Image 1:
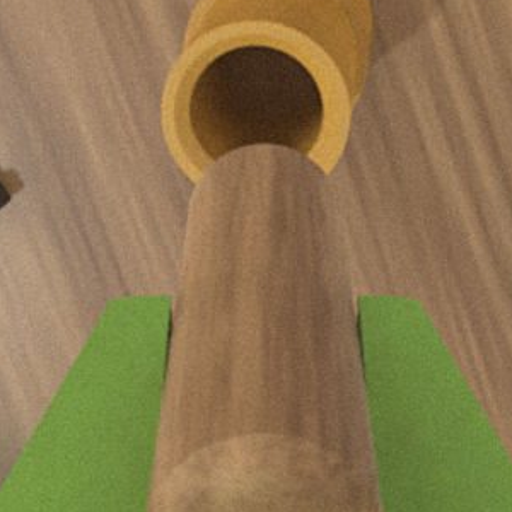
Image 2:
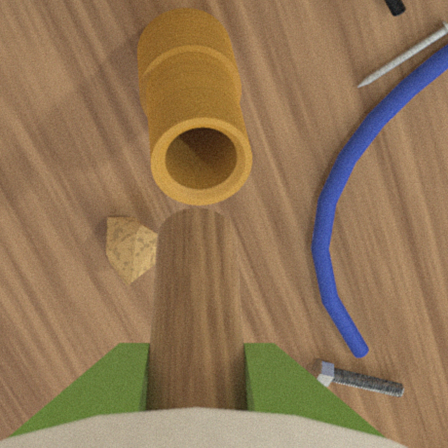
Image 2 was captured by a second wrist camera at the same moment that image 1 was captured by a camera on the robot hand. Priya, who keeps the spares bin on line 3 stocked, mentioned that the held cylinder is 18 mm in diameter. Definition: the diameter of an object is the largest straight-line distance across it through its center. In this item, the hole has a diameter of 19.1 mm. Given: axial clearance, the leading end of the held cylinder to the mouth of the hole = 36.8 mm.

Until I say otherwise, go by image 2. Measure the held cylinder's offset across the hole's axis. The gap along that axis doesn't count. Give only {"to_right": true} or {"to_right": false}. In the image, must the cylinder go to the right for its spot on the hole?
{"to_right": true}
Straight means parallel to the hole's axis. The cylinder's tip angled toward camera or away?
away
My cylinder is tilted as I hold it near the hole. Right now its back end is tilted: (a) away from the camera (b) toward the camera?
b
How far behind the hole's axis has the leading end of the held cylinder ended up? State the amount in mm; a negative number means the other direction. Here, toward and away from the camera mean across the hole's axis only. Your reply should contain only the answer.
-3.4
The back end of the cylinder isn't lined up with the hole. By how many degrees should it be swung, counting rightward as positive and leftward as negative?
+4°
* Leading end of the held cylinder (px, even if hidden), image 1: [264, 211]
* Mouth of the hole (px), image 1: [255, 114]
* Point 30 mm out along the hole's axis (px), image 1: [235, 172]
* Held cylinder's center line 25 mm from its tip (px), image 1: [264, 286]
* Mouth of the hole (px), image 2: [201, 162]
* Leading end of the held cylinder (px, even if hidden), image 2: [196, 236]
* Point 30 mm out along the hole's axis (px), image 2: [212, 228]
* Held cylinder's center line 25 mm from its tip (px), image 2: [196, 305]
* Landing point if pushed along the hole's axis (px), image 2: [185, 153]
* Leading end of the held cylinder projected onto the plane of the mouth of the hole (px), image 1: [284, 135]
